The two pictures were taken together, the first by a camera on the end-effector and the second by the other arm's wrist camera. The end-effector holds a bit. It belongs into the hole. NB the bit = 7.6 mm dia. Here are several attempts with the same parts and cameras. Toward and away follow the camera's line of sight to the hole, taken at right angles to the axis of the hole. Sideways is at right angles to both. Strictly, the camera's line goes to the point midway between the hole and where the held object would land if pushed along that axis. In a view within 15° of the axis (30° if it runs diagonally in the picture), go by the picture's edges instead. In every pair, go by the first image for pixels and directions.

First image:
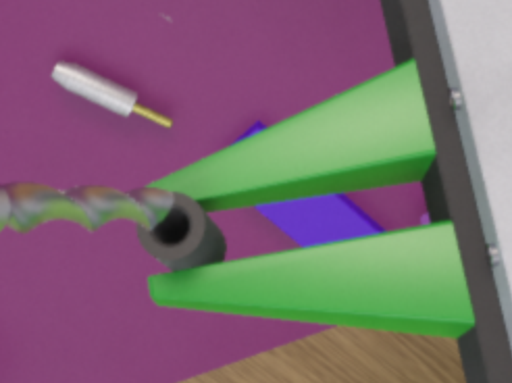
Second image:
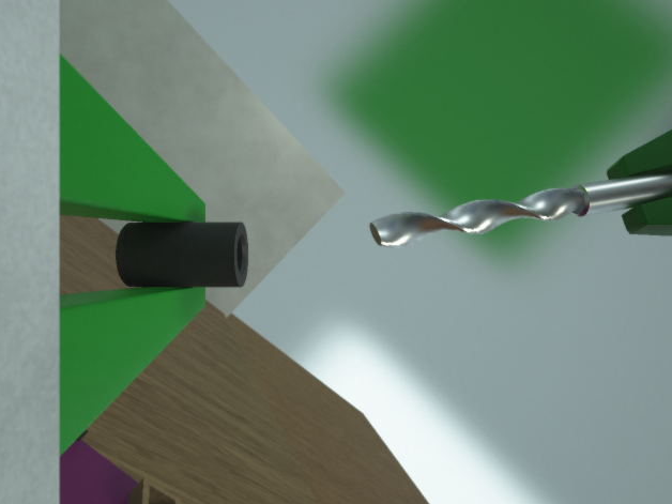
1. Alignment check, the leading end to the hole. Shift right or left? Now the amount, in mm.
5 mm left
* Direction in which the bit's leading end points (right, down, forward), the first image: [0.45, 0.00, 0.89]

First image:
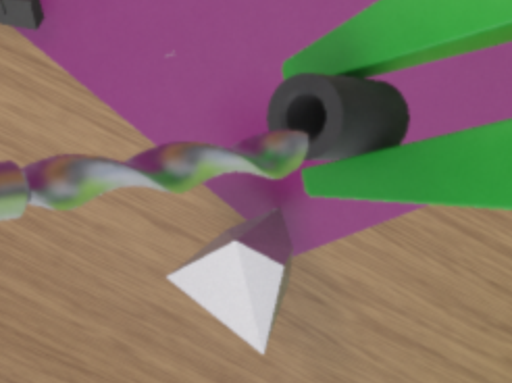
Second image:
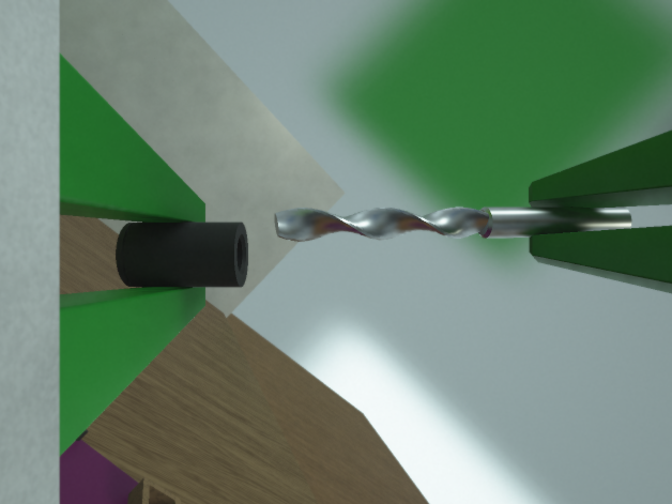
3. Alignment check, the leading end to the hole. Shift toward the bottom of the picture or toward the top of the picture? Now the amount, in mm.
6 mm up
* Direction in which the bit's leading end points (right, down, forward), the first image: [0.80, -0.13, 0.58]

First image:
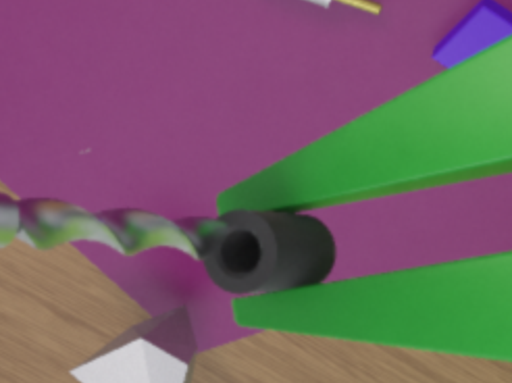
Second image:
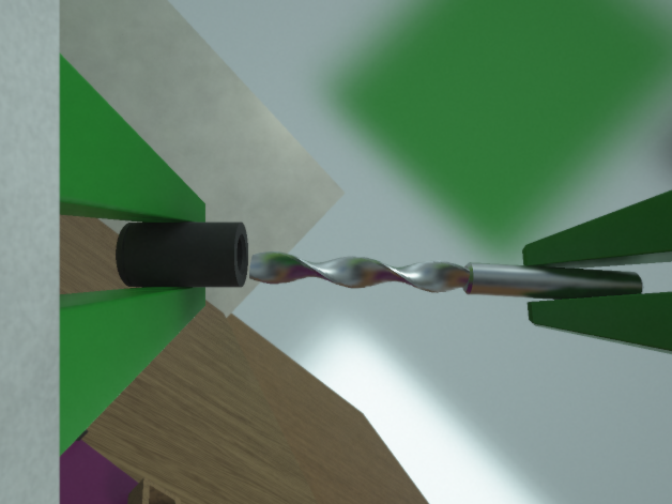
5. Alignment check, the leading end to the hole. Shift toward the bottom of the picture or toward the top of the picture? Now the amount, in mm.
2 mm down
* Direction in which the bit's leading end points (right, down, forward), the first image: [0.60, 0.07, 0.80]

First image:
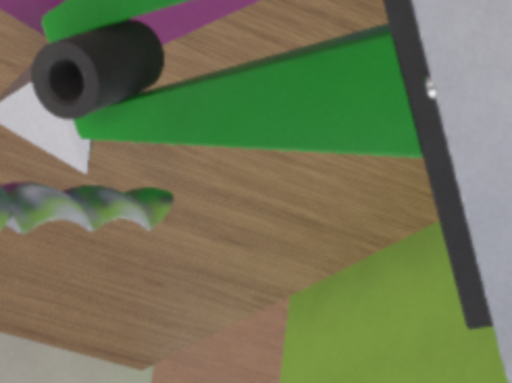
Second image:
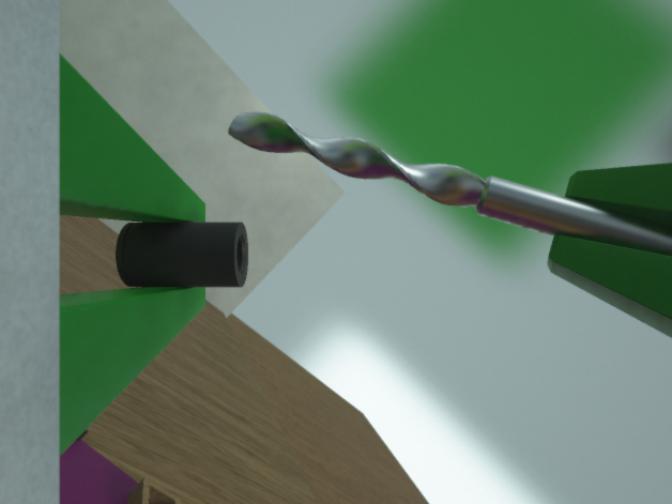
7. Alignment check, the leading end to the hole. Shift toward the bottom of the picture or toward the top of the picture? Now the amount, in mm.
28 mm up
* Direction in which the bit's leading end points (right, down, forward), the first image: [0.45, 0.00, 0.89]

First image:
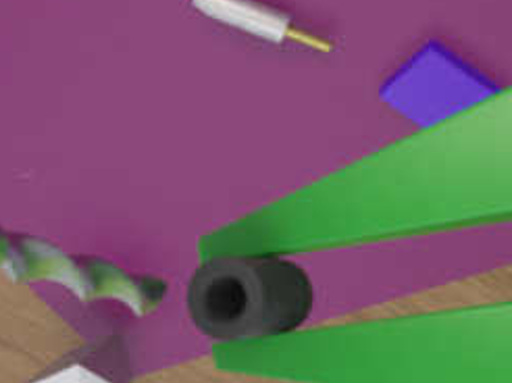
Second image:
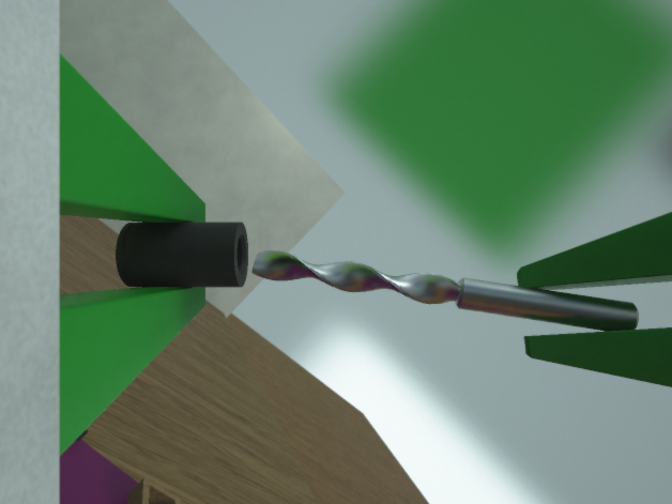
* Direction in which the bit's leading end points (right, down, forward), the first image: [0.43, 0.20, 0.88]

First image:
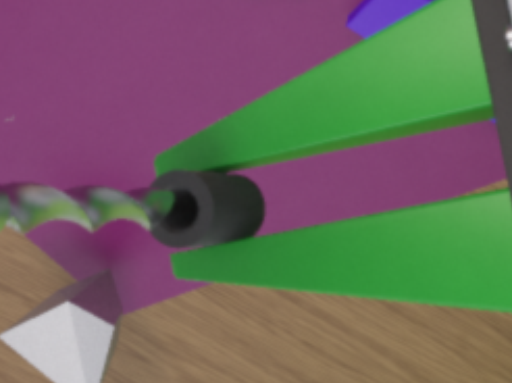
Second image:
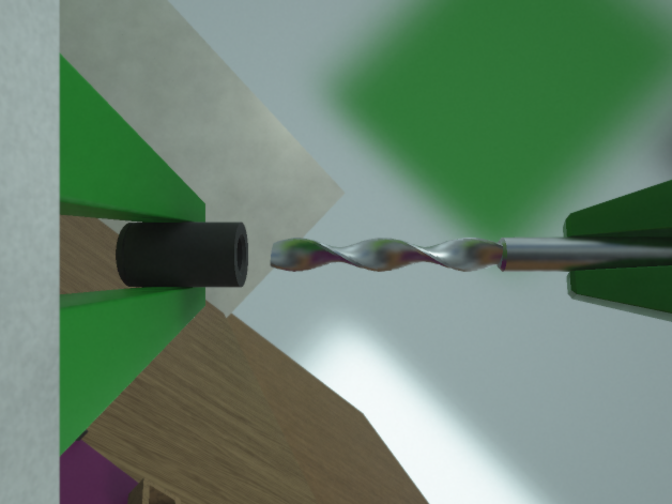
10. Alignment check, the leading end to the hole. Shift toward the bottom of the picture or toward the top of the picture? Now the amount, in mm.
0 mm
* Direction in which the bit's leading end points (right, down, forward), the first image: [0.45, 0.00, 0.89]
